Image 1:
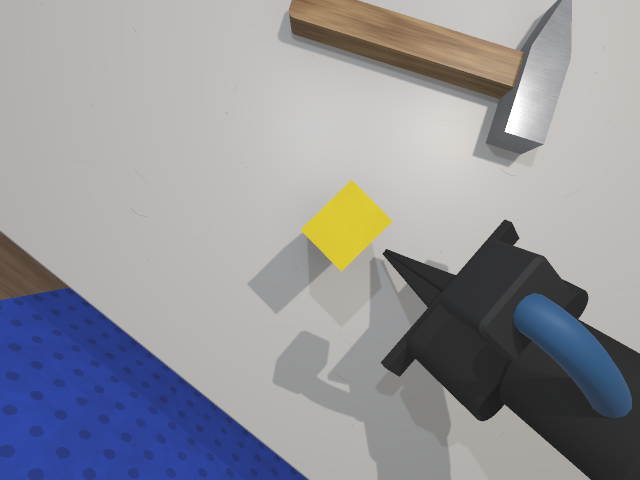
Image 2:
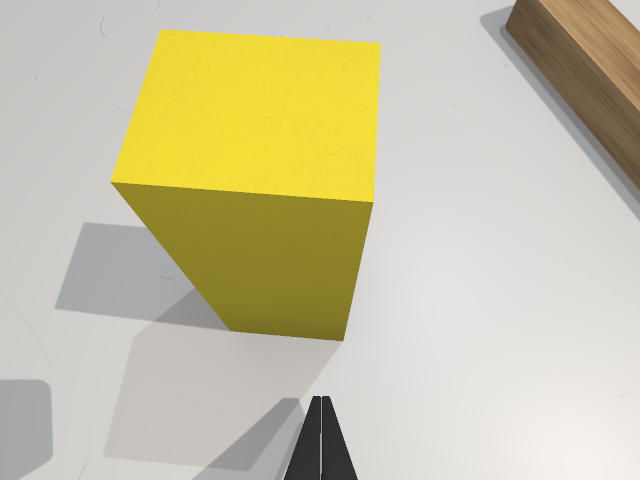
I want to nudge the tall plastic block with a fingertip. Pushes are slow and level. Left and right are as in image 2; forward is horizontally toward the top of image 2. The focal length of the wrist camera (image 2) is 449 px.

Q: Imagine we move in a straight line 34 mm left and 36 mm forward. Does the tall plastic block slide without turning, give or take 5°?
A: No.
